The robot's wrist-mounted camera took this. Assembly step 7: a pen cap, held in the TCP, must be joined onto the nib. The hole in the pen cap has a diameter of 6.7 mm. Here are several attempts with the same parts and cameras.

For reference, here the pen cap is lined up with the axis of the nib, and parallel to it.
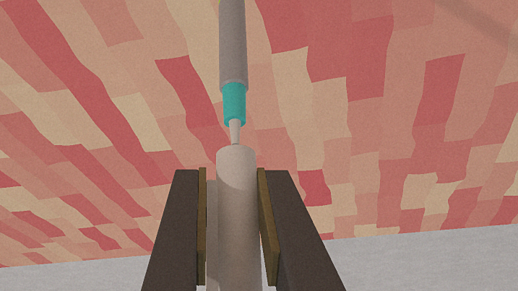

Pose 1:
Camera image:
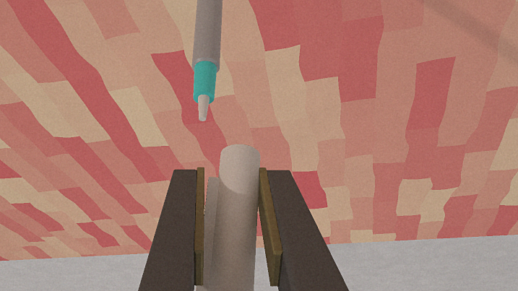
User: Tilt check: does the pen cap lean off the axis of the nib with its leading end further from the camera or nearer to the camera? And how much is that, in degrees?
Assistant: further, 1 degree
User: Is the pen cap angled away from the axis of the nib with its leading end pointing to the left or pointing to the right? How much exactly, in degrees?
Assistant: right, 3 degrees
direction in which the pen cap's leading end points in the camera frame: [0.11, -0.85, 0.52]
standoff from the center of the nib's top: 10.8 mm

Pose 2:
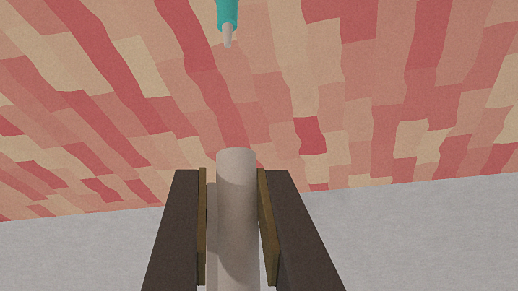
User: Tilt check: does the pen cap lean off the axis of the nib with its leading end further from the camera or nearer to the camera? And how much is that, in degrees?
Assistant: nearer, 6 degrees
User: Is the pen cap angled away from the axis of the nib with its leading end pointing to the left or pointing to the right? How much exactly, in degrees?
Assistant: 0 degrees
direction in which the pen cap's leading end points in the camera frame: [0.01, -0.94, 0.34]
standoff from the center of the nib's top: 32.3 mm

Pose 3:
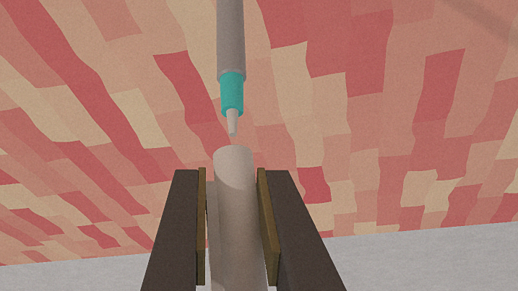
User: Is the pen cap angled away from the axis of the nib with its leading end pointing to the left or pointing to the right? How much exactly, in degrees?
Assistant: left, 3 degrees
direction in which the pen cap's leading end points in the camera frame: [-0.04, -0.87, 0.49]
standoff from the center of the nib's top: 3.9 mm

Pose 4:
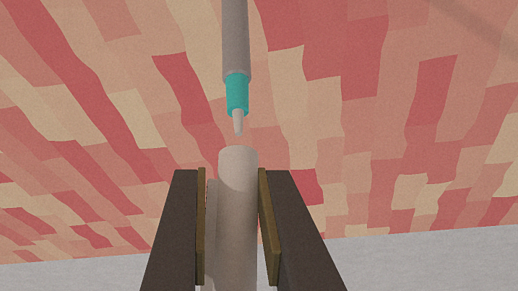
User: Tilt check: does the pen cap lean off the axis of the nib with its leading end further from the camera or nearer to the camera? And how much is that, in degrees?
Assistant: nearer, 1 degree
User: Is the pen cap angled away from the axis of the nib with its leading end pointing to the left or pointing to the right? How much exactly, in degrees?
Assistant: right, 3 degrees
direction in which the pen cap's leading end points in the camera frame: [0.07, -0.88, 0.47]
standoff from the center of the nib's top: 5.8 mm
